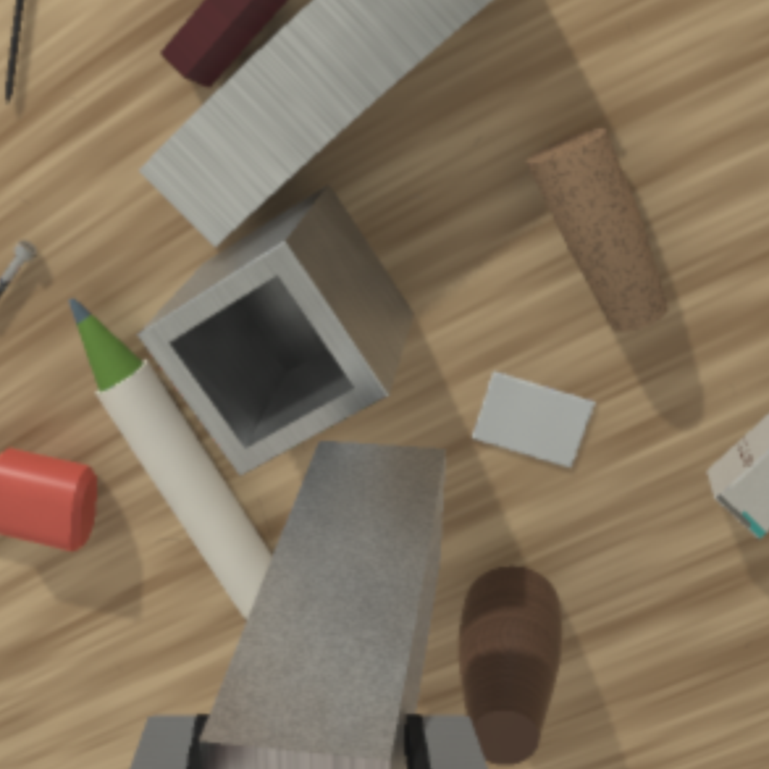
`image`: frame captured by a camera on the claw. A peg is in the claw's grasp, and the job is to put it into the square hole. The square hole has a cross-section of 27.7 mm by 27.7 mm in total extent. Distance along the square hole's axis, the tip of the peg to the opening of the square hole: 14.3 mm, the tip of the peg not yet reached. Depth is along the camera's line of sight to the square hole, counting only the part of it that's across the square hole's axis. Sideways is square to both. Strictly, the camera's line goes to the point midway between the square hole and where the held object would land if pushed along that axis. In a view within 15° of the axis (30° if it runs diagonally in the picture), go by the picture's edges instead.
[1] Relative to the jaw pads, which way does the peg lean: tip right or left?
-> Right
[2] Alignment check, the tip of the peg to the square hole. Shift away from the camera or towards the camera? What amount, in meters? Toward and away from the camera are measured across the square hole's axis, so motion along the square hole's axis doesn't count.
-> Towards, 0.0106 m
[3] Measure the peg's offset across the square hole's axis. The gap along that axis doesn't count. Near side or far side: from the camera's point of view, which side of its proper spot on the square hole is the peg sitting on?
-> Far side
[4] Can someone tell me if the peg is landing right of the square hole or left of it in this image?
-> It's landing right of it.
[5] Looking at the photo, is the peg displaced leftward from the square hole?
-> No
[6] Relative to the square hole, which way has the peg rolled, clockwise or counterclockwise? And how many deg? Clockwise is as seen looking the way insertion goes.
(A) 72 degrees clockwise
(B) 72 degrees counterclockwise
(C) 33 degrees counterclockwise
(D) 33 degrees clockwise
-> D
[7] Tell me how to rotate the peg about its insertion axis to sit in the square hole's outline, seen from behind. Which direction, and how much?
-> Counterclockwise, 33 degrees
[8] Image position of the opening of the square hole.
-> (260, 364)
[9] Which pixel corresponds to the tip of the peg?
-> (381, 500)
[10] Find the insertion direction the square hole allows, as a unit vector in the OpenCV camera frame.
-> [0.17, -0.54, 0.83]
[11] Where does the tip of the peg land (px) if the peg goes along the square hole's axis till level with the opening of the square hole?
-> (389, 468)
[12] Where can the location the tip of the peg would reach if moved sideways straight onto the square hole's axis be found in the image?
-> (244, 391)
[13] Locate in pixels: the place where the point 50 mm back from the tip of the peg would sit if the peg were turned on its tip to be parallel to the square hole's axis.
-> (341, 646)
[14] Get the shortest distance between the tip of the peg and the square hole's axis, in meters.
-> 0.0342 m
